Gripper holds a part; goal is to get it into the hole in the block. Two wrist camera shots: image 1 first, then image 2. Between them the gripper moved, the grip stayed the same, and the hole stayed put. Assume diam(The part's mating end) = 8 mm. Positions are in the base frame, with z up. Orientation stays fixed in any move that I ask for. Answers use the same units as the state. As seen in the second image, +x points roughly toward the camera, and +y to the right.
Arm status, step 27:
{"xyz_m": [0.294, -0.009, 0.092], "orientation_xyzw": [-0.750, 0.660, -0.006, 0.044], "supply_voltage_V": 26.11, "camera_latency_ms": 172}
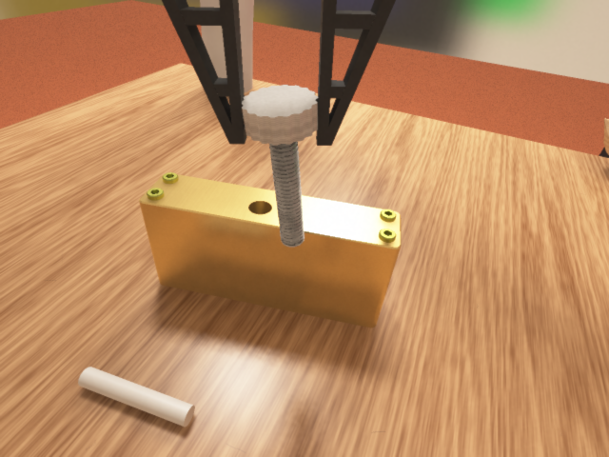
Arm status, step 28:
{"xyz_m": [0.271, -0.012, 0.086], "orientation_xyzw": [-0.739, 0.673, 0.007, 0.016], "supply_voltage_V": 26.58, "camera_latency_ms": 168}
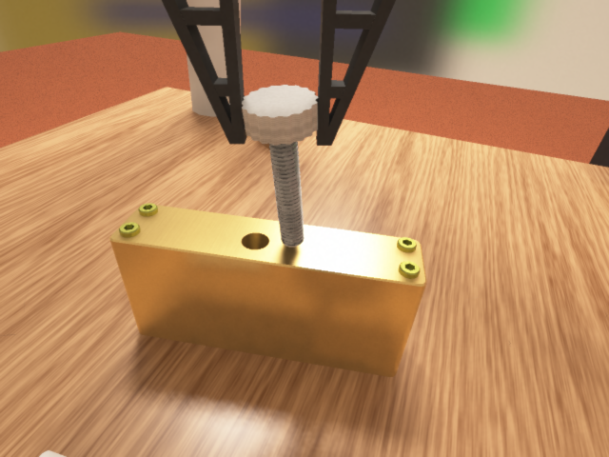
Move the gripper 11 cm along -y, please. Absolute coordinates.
[0.271, -0.122, 0.086]

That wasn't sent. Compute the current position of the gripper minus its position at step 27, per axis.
[-0.023, -0.003, -0.006]

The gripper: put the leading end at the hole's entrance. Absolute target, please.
[0.271, -0.025, 0.084]

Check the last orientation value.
[-0.739, 0.673, 0.007, 0.016]
